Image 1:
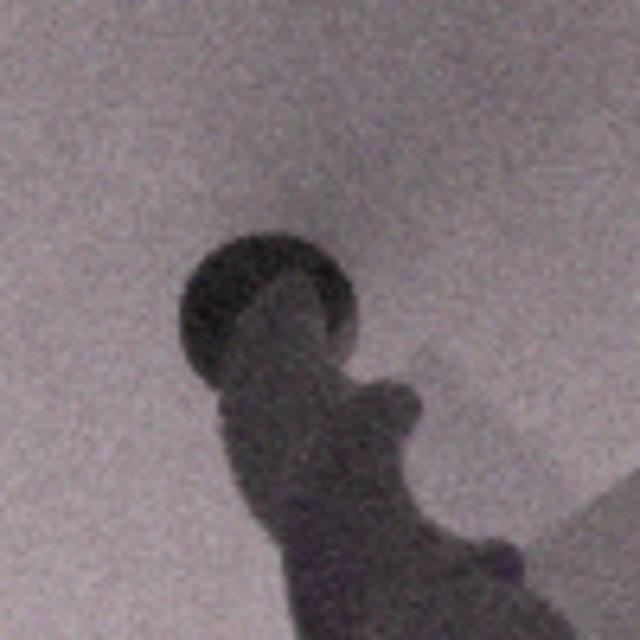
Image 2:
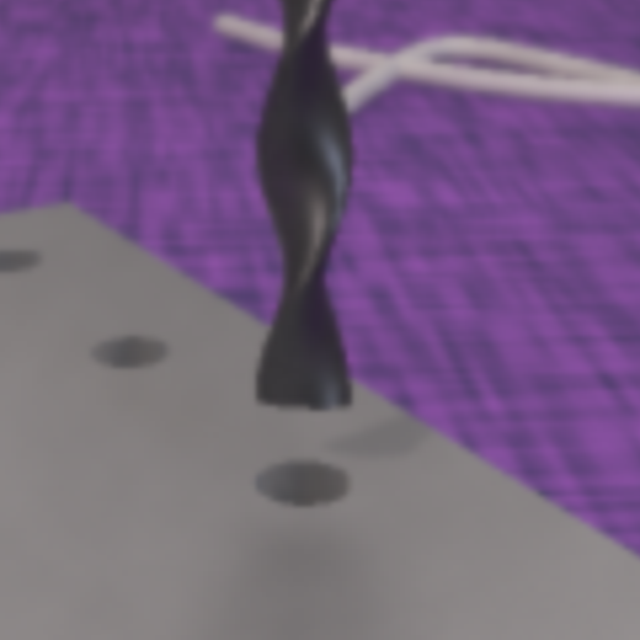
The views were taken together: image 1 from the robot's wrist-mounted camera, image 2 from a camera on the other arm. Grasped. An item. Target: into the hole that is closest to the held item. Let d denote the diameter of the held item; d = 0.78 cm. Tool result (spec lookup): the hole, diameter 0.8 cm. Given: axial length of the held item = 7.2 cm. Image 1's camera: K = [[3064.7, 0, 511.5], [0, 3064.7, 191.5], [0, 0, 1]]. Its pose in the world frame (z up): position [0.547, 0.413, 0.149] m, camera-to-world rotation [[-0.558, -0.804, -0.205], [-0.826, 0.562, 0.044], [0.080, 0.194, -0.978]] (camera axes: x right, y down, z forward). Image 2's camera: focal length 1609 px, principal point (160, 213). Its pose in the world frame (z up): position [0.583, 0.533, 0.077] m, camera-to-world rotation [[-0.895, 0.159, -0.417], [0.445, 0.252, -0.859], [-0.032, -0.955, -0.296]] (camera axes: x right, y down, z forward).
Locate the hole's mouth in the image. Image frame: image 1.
(268, 321)
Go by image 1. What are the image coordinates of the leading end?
(285, 358)
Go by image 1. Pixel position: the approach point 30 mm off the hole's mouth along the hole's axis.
(270, 524)
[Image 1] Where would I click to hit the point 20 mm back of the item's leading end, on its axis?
(357, 497)
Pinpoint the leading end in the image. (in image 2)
(302, 402)
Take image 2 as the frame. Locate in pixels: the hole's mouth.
(303, 482)
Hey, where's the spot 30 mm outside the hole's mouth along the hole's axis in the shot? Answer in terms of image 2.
(301, 127)
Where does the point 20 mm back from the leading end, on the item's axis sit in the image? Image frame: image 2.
(304, 158)
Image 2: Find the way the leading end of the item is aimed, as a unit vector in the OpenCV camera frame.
[0.01, 0.98, 0.18]
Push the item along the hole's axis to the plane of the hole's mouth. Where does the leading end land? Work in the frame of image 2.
(303, 479)
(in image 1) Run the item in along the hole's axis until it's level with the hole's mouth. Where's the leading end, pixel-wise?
(284, 320)
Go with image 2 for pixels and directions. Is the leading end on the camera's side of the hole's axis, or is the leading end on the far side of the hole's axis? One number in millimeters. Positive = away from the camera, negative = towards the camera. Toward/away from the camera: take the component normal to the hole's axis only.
1
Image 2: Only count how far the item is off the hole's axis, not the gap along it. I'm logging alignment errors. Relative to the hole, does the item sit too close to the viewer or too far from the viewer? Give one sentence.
It sits too far from the viewer.
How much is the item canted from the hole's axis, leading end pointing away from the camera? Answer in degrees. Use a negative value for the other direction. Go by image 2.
-7
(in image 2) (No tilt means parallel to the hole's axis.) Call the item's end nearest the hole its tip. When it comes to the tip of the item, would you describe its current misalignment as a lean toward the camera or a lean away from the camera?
Toward
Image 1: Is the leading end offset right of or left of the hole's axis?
right
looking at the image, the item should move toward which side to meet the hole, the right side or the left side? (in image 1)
the left side
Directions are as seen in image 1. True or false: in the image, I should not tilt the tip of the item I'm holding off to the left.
True
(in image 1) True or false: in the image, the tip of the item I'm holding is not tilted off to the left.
False
